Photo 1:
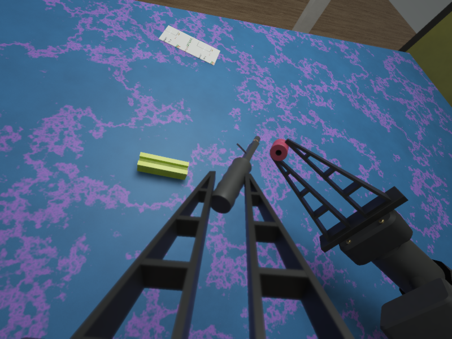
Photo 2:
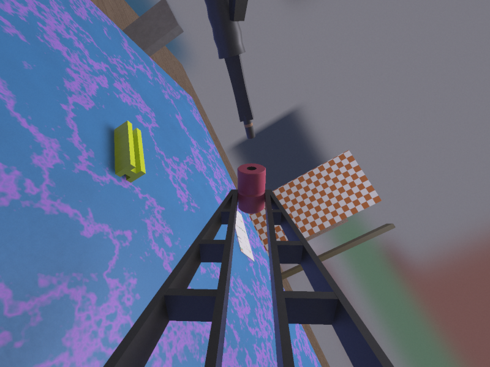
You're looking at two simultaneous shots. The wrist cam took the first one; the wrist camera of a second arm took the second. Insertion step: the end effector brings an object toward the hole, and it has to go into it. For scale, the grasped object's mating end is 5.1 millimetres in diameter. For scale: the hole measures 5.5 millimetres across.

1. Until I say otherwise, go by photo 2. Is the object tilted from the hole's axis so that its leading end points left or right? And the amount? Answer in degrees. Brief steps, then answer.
Leading end at x=251, y=137
50 mm back along its center line: x=230, y=47
If it were straight, that would be at x=252, y=44
The difference has a component of 21.4 px left
At about 1.91 px/mm, that's 21.4 / 1.91 = 11.2 mm
Its tail end leans asin(11.2 / 50) = 13° that way, so its leading end points right
Final answer: Right, 13°
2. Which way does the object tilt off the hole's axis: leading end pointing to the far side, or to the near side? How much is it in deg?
Far side, 6°
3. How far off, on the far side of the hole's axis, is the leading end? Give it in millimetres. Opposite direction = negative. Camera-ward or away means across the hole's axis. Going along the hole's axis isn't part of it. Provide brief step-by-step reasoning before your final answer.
Photo 2: leading end at x=251, y=137, hole at x=251, y=168
Photo 1: leading end at x=257, y=138, hole at x=278, y=152
Let g be the gap along the axis, d the offset away from photo 2's camera, and s the offset to the right in photo 2
s ≈ -0.4 mm
In photo 2 it looks 19.1 mm out along the axis: 0.92 g + 0.38 d = 19.1
In photo 1 it looks -20.4 mm across the axis (right is positive): -0.89 d + 0.46 s = -20.4
Solving: g = 11.4 mm, d = 22.7 mm
Final answer: 22.7
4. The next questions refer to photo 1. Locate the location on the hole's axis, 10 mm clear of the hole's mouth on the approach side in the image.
x=277, y=155
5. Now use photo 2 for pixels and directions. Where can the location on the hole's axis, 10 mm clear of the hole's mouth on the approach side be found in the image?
x=251, y=151
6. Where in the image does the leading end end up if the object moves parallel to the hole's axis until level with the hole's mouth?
x=251, y=154
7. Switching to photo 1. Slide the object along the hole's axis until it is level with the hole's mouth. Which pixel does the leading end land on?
x=259, y=135
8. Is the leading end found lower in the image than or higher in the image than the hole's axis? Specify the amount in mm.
Higher, 14.3 mm
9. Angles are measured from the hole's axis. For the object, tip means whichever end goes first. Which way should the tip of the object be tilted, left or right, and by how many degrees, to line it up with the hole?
Left, 4 degrees
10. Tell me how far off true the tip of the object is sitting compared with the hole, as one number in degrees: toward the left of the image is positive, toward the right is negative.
-4°
